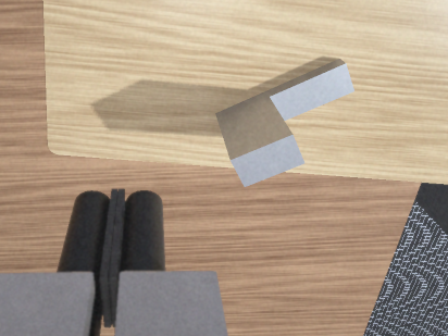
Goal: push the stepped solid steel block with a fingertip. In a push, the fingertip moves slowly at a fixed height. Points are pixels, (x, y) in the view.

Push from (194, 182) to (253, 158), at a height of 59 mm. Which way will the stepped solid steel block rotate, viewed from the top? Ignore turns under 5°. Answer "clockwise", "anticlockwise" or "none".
none
